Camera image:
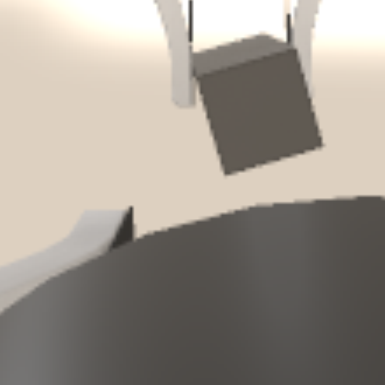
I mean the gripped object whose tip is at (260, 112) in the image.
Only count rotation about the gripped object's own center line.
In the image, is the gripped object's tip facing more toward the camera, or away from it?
Toward
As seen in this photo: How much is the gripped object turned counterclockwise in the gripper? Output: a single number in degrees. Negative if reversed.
16
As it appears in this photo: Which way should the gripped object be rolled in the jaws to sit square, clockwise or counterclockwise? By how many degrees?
Clockwise, 16 degrees
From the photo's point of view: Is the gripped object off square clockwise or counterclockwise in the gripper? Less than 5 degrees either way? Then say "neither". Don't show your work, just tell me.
Counterclockwise
